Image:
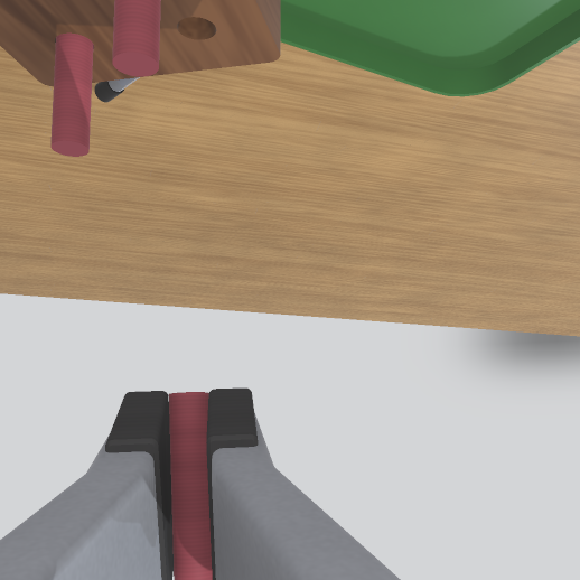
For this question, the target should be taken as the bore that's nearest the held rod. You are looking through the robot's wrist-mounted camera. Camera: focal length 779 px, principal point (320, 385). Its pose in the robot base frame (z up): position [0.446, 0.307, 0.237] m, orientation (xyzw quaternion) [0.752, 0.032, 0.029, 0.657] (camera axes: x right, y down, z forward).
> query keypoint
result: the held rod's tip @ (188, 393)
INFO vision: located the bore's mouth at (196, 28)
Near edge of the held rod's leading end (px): (188, 392)
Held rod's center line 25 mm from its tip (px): (194, 565)
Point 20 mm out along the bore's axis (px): (194, 149)
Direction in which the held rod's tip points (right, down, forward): [-0.04, -1.00, 0.08]
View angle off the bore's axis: 58°
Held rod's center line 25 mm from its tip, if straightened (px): (185, 567)

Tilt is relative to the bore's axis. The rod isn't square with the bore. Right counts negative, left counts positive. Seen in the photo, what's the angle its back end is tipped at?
-3°

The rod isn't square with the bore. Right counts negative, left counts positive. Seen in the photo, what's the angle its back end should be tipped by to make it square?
3°

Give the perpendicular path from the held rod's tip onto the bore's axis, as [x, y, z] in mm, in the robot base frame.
[0.0, 0.1, 0.0]

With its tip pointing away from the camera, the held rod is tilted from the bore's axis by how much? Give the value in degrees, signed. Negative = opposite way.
-2

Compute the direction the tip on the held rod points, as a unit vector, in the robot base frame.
[-0.05, 0.05, -1.00]
